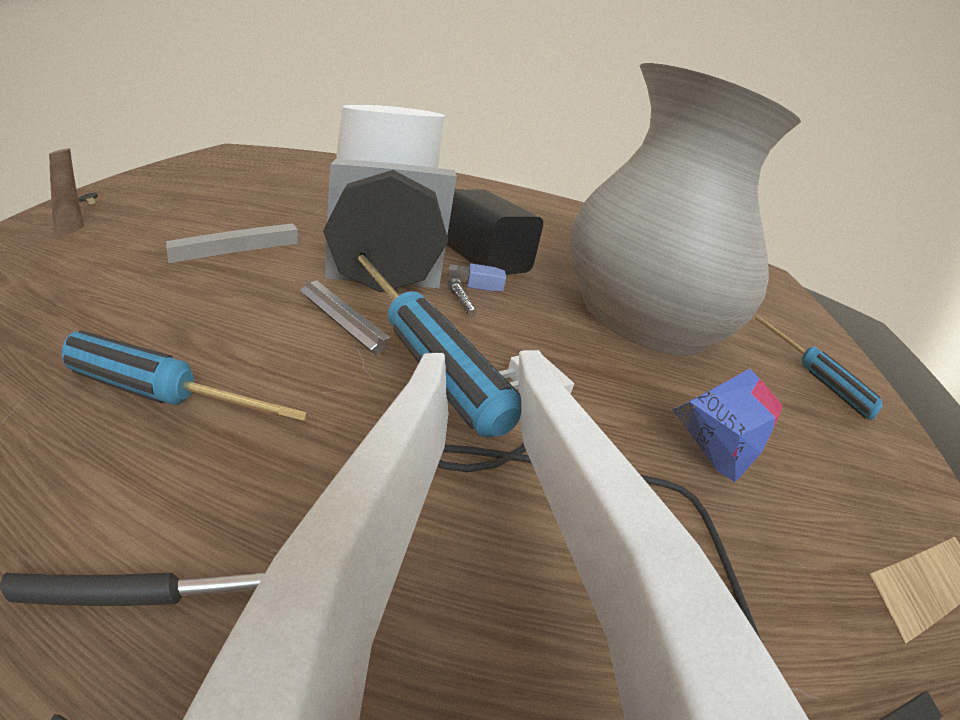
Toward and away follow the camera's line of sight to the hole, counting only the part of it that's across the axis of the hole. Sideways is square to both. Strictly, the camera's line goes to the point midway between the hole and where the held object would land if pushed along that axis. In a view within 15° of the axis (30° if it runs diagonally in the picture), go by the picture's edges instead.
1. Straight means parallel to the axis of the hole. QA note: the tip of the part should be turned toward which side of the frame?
Right
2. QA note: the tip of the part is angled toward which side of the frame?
Left
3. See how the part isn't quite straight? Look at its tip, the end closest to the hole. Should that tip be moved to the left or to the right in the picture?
Right
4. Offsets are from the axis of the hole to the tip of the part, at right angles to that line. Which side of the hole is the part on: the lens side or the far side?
the lens side
